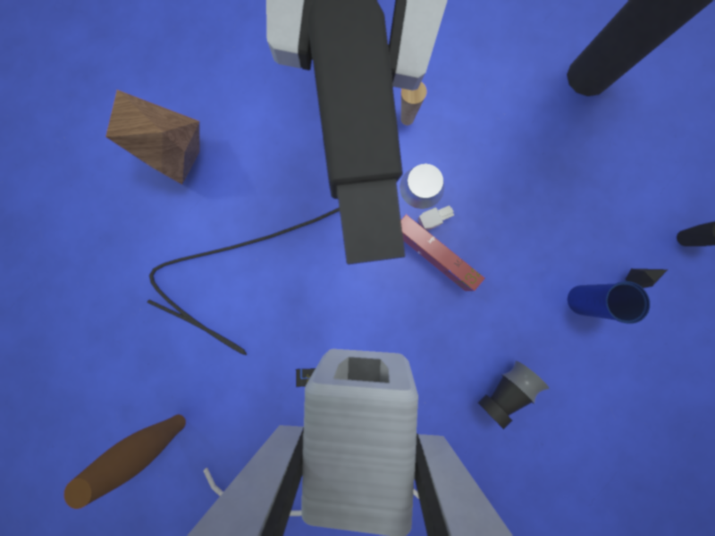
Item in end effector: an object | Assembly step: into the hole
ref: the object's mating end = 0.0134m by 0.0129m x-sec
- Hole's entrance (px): [362, 368]
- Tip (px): [372, 260]
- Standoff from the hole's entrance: 28.4 mm
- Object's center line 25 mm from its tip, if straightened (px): [376, 156]
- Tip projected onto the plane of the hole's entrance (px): [368, 374]
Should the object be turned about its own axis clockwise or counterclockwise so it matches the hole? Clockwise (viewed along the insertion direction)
Clockwise
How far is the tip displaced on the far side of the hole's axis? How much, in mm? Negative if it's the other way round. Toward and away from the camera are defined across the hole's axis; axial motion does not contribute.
-3.5
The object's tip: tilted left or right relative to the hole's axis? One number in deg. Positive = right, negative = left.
9
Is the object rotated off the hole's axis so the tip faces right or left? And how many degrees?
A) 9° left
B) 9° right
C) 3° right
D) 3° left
B
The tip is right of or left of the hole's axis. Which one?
Right
